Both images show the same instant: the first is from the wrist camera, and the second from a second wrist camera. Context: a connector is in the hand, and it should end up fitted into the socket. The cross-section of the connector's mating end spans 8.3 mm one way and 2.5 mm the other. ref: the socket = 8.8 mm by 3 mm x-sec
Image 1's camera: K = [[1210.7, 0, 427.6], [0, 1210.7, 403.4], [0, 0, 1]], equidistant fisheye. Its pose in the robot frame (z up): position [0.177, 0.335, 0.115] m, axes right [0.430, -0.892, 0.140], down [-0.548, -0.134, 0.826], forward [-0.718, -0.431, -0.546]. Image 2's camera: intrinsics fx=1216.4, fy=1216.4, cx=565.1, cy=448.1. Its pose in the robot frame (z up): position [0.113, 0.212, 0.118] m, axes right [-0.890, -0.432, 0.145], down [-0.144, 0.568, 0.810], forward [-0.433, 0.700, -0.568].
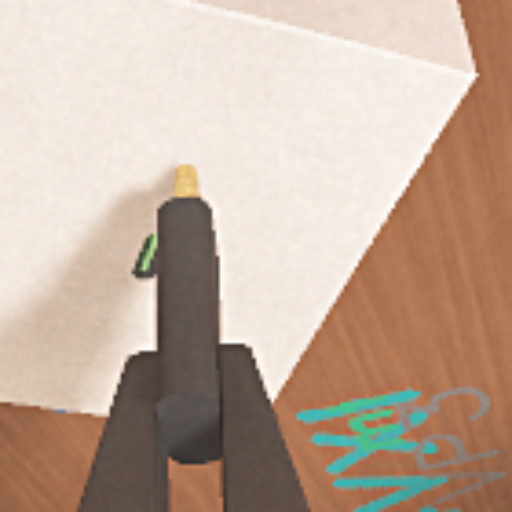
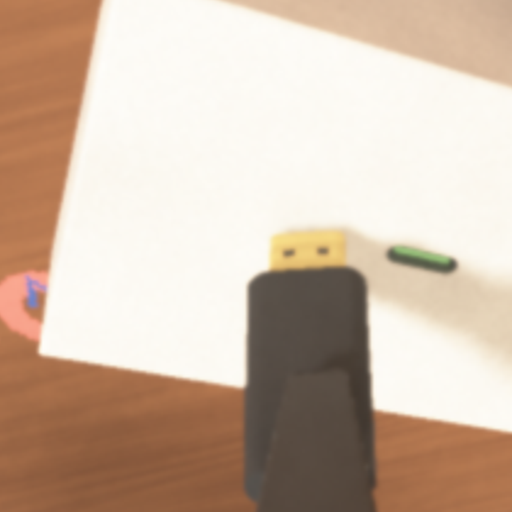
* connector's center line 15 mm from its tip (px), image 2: (308, 342)
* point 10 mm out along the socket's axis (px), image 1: (150, 322)

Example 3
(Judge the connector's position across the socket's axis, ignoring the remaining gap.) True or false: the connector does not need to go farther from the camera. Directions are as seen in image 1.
False

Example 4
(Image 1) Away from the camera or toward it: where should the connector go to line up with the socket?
Away from it

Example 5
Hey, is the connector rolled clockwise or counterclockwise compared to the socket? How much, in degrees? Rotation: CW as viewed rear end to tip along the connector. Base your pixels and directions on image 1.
counterclockwise, 23.4°
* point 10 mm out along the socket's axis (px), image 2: (429, 324)
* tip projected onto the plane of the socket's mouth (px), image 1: (188, 180)
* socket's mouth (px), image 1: (150, 257)
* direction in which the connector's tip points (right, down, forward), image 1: [-0.13, -0.82, 0.56]
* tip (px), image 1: (188, 189)
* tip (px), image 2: (307, 238)
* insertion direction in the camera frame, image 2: [-0.15, -0.81, 0.57]
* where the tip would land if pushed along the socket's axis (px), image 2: (307, 229)
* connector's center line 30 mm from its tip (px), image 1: (190, 408)
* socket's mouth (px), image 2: (422, 259)
